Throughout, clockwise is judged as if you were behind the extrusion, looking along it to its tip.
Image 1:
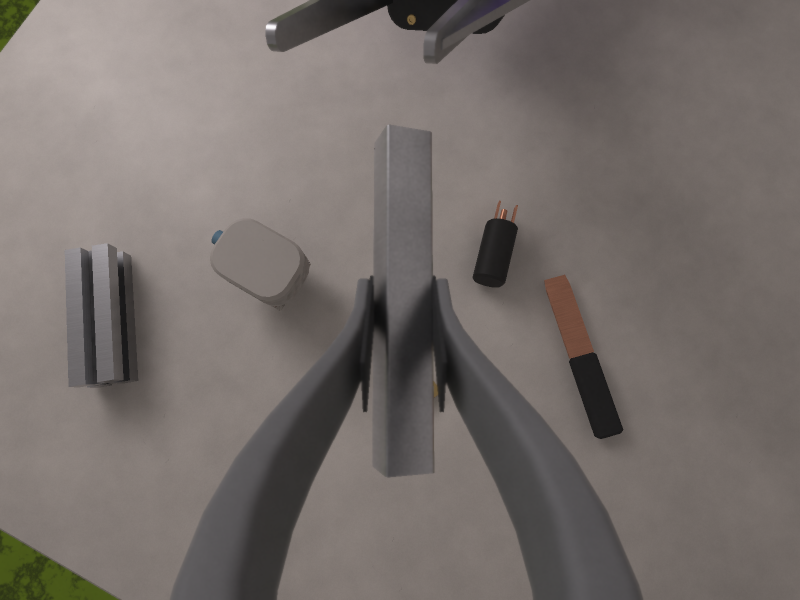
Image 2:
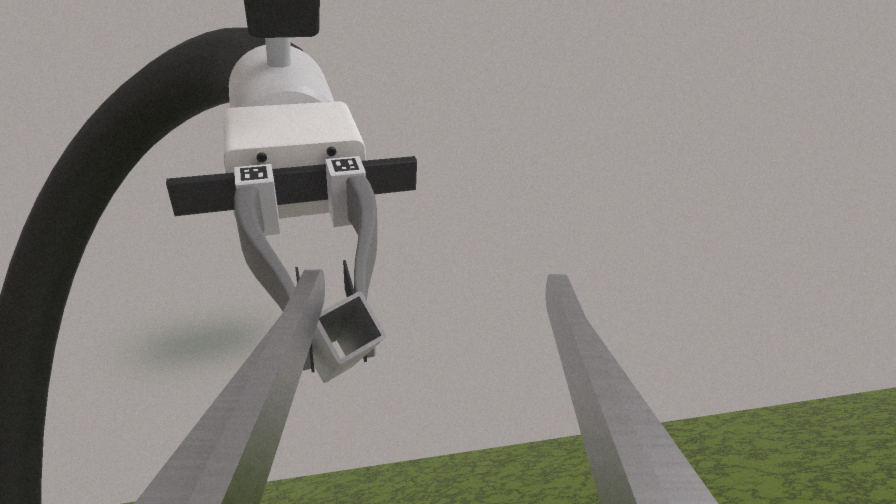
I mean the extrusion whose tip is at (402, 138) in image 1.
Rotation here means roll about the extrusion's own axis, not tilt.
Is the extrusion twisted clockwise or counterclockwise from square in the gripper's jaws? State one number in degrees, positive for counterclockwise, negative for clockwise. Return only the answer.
-20
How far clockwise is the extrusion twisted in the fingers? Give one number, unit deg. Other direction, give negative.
20
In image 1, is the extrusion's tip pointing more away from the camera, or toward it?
Away
